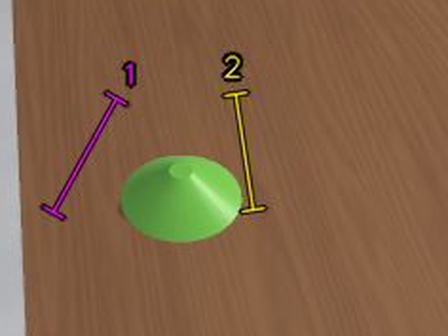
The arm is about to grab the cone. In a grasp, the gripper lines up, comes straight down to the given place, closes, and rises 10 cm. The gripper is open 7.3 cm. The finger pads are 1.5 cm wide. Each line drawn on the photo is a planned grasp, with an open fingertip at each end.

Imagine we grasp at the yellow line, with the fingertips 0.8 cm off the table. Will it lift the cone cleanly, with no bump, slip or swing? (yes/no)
no
